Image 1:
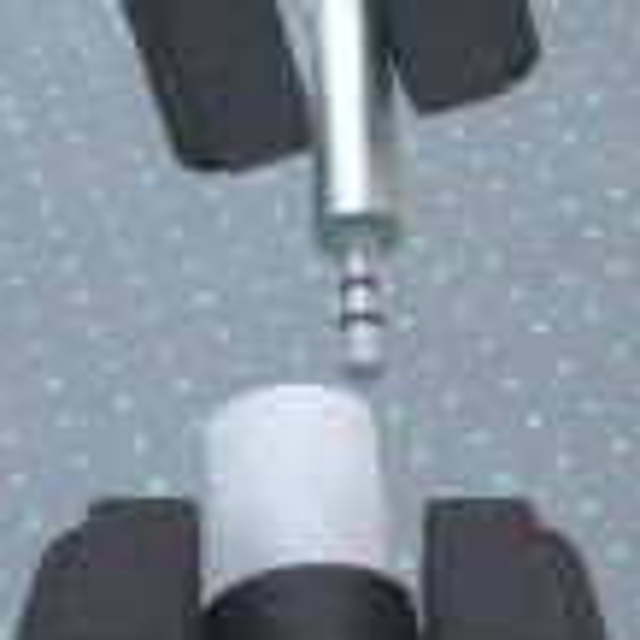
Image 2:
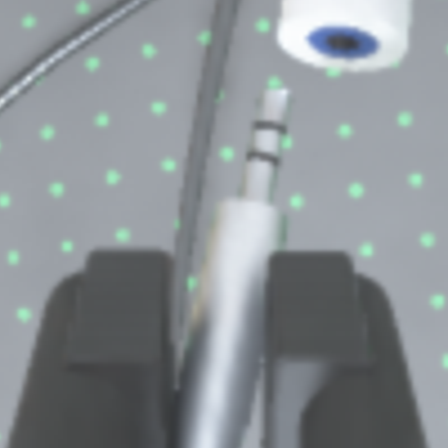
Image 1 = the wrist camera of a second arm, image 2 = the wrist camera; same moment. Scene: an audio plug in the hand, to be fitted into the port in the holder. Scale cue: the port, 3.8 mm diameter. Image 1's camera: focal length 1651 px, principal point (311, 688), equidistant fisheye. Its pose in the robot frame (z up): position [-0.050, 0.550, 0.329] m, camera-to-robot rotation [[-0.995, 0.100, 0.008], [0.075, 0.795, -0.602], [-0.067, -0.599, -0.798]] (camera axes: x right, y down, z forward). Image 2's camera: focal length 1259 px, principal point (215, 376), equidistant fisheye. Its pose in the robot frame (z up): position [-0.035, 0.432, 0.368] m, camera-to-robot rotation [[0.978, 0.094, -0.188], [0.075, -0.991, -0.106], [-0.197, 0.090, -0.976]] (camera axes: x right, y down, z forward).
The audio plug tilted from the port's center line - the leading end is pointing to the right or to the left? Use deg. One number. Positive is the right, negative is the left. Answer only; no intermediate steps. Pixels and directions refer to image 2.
+4
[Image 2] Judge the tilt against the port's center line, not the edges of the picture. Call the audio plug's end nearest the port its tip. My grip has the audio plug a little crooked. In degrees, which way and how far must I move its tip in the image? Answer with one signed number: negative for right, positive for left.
4°
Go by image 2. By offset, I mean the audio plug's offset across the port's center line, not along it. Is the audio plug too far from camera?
Yes
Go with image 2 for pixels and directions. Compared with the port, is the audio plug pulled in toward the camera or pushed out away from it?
Pushed out
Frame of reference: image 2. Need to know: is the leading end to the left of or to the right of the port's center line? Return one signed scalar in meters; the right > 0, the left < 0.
-0.0062
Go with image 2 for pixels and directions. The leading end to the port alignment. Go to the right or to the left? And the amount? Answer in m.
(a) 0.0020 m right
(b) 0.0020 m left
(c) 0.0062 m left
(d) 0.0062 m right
d
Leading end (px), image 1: (364, 376)
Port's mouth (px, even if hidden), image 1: (289, 427)
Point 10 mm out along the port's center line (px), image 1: (278, 321)
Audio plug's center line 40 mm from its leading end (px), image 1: (346, 12)
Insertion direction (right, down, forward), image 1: [0.09, 0.94, -0.33]
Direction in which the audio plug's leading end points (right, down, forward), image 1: [0.03, 0.95, -0.32]
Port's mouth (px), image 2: (342, 42)
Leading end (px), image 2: (277, 91)
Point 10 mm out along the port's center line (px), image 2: (333, 128)
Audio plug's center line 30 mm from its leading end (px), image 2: (221, 364)
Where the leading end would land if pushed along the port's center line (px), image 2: (282, 47)
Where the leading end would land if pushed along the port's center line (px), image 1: (371, 431)
